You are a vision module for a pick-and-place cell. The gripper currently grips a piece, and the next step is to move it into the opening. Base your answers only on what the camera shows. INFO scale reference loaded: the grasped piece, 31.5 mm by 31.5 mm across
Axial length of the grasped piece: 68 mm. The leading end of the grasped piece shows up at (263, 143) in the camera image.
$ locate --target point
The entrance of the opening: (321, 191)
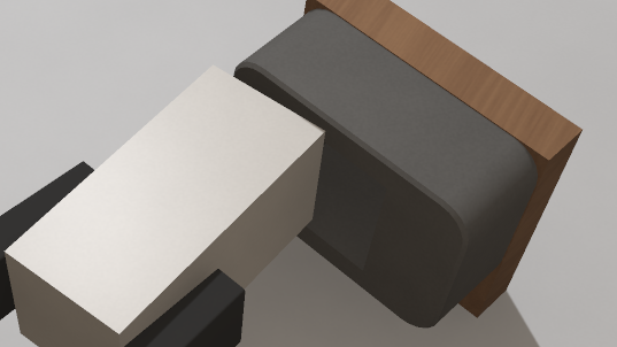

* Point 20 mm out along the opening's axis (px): (262, 240)
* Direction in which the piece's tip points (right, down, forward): [0.65, -0.64, 0.40]
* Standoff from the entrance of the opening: 0.002 m
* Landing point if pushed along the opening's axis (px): (268, 140)

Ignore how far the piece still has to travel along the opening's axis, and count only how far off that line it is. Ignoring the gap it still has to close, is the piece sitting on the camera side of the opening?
No

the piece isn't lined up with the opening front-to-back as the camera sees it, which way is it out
back, away from the camera

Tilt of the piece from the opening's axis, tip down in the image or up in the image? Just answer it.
Up

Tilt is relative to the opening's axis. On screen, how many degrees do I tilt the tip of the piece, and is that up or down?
5°, down

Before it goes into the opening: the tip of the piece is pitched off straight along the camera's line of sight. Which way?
Away from the lens

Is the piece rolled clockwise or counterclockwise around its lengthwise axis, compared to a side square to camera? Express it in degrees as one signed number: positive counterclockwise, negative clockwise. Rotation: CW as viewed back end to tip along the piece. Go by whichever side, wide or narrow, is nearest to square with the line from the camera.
26

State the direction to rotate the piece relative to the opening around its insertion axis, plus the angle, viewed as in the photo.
clockwise, 2°

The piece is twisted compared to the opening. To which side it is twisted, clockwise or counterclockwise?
Counterclockwise
